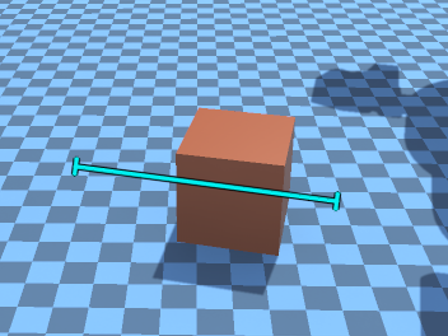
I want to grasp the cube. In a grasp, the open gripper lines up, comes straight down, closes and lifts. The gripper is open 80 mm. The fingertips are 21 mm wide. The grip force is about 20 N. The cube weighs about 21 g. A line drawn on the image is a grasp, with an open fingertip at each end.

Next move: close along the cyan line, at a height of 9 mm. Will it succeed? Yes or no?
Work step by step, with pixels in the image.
Open fingertips: [75, 166] and [336, 201]
Way in: clear.
The fingers overlap it by 19 mm from their tips.
Width at the pads: 28 mm
Once gripped, the pads press on it head-on.
Weight: about 21 g
Center of mass: [236, 178], 3 mm horizontally from the middle of where it's gripped
The pads can hold that.
Answer: Yes
